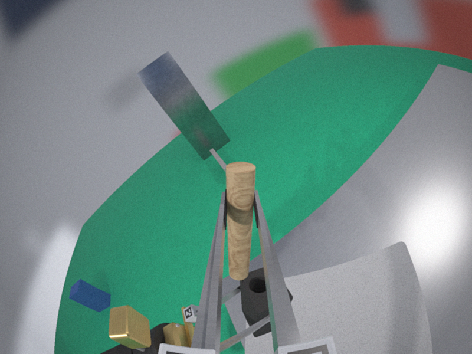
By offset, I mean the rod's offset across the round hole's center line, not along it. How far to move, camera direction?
7.0 mm toward the camera.

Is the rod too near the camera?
No

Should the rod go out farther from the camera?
No

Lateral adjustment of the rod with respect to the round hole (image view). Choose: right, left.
Right

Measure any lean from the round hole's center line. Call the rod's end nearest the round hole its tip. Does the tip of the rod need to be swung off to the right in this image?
Yes.

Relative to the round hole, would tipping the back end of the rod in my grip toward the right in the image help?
No
